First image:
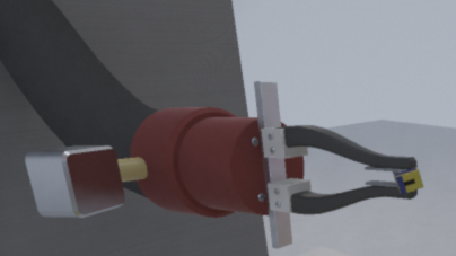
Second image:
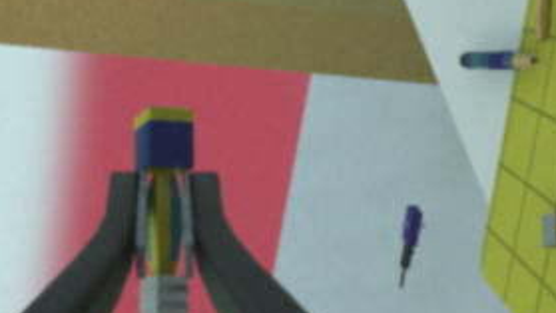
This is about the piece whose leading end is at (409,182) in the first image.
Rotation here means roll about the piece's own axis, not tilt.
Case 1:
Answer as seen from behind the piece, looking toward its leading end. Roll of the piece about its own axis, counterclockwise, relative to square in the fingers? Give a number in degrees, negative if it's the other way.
-16
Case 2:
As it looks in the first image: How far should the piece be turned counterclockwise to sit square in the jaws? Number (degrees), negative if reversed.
-16
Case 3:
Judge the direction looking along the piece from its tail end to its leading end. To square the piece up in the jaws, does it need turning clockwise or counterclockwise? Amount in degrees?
counterclockwise, 16°
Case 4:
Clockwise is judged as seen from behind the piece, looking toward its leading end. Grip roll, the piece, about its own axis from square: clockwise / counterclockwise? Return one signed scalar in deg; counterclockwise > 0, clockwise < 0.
-16
